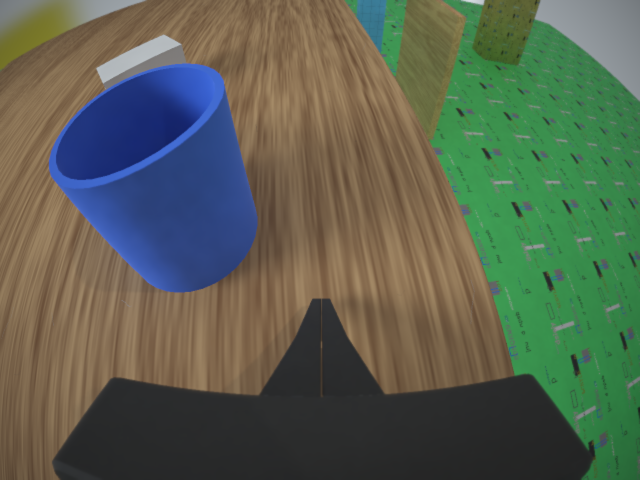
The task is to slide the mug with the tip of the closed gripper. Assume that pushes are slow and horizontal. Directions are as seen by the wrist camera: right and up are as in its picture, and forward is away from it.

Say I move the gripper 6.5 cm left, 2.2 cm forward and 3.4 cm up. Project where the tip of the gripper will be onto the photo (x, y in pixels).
(193, 223)

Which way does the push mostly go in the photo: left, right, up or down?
left

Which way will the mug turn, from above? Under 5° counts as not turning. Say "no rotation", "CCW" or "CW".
no rotation
